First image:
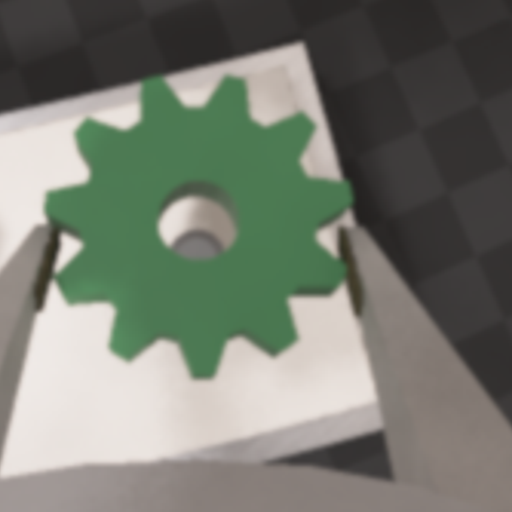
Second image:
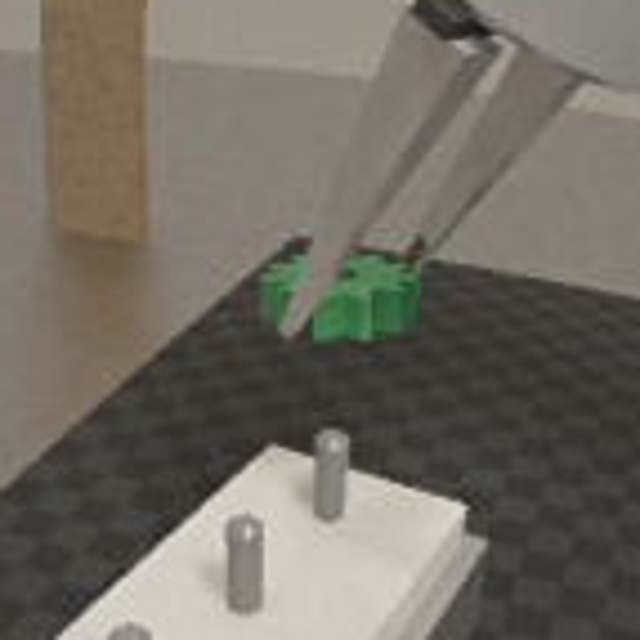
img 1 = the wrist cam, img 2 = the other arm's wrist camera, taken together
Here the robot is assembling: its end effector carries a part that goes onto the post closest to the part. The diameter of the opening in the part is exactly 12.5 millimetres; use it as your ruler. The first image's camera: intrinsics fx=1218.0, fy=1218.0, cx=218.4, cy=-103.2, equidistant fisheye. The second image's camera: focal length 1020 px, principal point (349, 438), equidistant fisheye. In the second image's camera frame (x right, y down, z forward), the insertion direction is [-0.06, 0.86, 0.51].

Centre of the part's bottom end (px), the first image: (196, 234)
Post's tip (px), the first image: (196, 256)
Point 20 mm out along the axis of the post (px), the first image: (197, 247)
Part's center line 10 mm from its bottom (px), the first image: (198, 223)
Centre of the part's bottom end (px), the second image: (339, 313)
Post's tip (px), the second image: (333, 435)
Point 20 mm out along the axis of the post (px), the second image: (336, 382)
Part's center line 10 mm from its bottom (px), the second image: (339, 283)
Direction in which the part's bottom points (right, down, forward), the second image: [-0.02, 0.89, 0.45]
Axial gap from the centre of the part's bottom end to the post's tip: 44.7 mm
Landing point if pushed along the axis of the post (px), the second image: (332, 435)
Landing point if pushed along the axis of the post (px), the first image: (194, 256)
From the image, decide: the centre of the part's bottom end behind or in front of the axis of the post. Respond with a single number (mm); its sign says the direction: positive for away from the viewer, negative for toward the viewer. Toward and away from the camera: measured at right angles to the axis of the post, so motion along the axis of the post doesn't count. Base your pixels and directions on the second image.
-0.3
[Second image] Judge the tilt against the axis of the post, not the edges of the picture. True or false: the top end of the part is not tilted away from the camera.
False
